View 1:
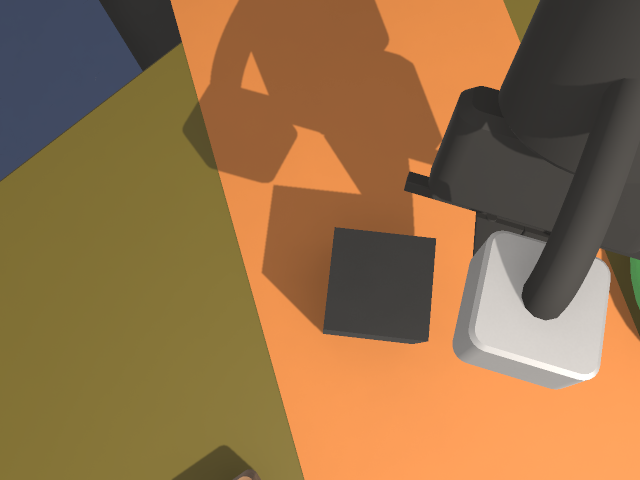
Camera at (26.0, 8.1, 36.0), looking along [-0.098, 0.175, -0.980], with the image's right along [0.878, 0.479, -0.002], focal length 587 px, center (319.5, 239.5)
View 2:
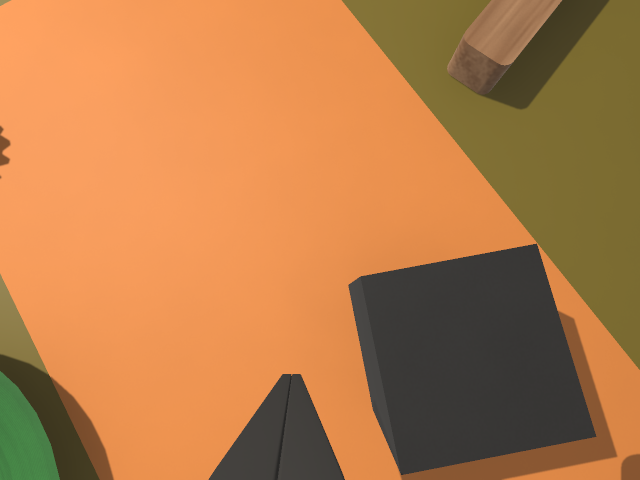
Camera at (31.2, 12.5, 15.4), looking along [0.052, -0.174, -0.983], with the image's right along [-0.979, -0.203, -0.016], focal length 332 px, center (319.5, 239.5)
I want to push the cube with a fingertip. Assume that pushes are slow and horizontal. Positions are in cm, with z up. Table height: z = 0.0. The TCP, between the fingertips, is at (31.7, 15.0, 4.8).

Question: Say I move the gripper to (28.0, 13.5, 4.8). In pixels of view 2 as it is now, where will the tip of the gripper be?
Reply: (421, 355)

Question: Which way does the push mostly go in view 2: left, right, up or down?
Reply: right

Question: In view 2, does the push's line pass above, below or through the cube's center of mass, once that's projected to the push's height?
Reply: Through it

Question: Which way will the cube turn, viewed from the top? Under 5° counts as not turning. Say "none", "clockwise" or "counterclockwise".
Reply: none
